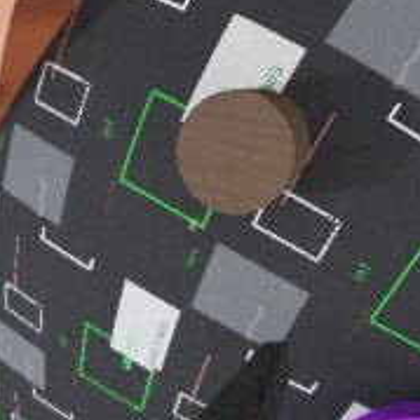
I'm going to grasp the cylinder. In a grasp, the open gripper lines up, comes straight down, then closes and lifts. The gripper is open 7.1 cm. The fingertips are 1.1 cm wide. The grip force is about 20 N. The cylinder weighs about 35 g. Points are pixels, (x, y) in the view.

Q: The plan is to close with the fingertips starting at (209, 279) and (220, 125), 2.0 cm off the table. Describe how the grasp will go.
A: A finger hits the cylinder on the way in.
